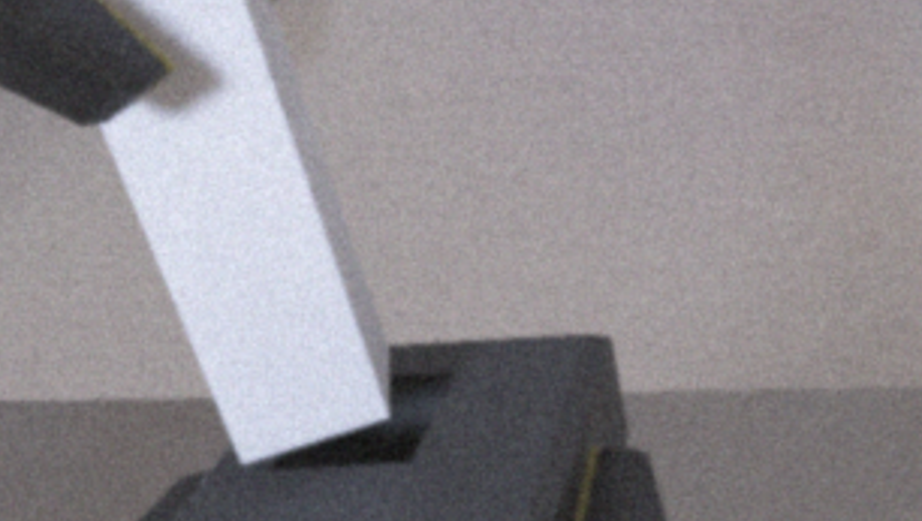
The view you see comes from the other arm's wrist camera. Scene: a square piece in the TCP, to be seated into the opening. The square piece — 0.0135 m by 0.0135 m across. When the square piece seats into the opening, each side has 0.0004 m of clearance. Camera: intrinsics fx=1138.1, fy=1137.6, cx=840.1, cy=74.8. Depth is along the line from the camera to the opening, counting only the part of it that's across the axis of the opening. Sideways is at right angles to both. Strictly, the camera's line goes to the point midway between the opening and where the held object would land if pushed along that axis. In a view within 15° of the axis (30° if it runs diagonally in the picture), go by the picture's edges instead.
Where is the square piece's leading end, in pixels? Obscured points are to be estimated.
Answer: (320, 400)
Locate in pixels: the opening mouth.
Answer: (367, 418)
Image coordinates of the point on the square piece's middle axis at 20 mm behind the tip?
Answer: (257, 232)
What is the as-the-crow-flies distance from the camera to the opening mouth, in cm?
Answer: 13.2 cm
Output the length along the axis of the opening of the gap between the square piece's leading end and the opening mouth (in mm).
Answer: 2.5
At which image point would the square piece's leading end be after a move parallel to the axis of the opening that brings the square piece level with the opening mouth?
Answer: (326, 420)
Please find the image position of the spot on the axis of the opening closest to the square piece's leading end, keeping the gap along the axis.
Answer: (361, 398)
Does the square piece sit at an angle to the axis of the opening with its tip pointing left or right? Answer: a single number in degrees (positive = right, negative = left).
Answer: +3
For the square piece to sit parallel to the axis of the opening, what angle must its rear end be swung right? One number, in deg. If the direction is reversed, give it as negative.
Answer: +3
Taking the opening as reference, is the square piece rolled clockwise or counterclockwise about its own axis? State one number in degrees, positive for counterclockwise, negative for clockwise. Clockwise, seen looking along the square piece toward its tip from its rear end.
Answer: +21
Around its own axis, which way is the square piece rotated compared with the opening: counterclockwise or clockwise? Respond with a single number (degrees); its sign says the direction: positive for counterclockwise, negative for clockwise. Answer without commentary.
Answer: +21
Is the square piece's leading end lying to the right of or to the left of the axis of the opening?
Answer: left
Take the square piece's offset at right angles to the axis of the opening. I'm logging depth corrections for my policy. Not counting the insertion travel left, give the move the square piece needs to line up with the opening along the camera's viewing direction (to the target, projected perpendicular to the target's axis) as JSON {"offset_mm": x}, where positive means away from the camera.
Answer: {"offset_mm": -2.3}
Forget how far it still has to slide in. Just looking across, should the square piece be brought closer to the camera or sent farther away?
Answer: closer
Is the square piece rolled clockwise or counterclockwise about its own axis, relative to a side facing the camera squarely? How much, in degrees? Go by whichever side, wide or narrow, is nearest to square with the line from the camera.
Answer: 12° clockwise
